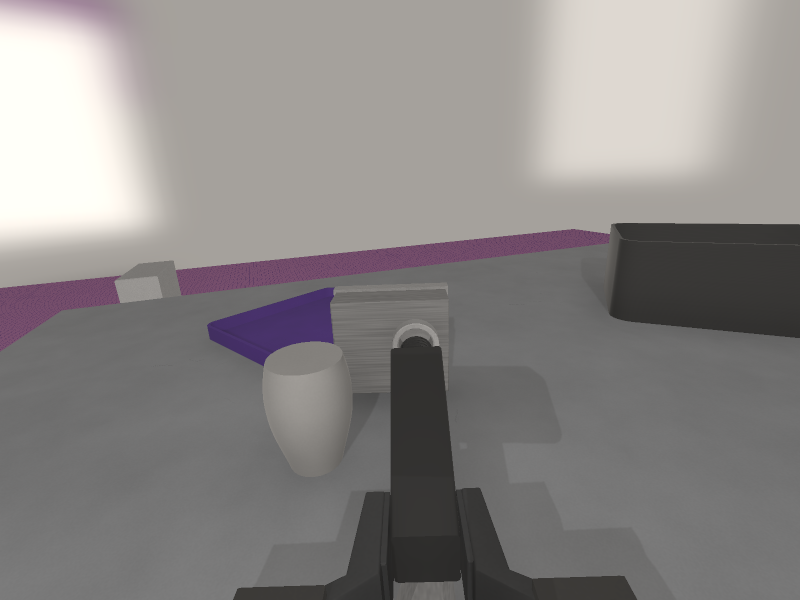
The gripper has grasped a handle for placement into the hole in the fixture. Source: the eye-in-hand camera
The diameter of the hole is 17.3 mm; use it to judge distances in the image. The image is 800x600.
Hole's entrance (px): [415, 345]
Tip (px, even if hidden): [416, 350]
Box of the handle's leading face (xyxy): [401, 336, 431, 363]
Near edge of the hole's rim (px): [414, 329]
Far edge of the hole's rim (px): [416, 361]
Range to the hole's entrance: 19.1 cm
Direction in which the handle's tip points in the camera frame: [0.01, -0.37, 0.93]
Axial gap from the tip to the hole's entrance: 6.4 mm
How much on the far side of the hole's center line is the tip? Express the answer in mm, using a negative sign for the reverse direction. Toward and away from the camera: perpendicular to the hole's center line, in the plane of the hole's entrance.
-0.6
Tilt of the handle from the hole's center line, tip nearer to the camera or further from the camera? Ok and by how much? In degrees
4.3 deg nearer
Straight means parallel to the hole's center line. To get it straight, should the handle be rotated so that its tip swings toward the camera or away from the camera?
Away from the camera
